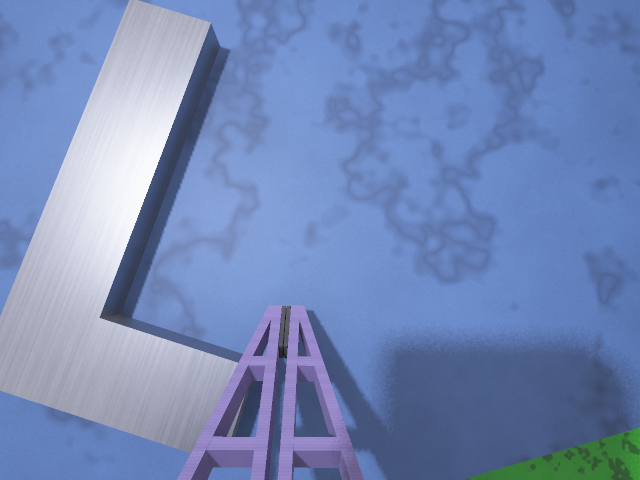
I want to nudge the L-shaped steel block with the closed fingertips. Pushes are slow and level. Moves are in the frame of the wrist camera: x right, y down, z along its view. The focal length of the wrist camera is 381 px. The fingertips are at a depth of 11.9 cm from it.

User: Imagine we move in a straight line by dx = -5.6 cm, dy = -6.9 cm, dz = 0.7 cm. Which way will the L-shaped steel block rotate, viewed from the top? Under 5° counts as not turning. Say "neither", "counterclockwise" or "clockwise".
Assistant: counterclockwise
